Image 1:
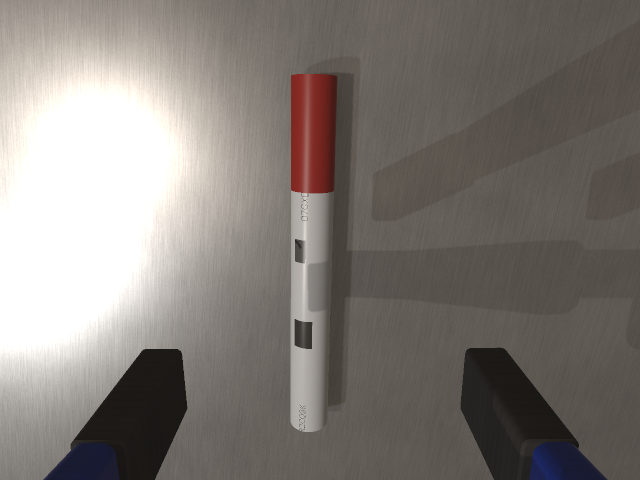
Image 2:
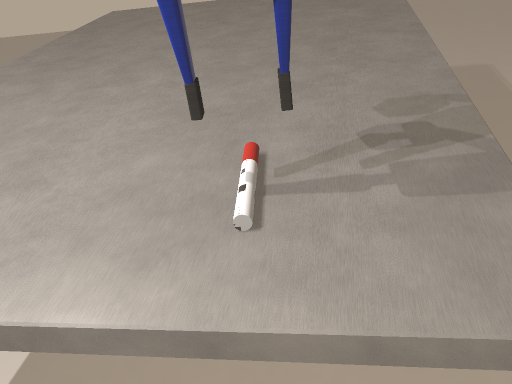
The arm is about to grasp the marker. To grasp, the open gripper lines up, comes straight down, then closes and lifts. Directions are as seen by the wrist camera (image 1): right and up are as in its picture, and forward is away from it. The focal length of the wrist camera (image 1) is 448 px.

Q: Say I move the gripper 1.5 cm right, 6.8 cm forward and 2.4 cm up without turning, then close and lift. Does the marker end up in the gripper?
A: Yes

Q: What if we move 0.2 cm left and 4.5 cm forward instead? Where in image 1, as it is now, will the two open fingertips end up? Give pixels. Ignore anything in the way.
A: [220, 339] and [415, 338]

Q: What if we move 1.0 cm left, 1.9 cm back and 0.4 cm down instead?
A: [108, 429] and [444, 429]
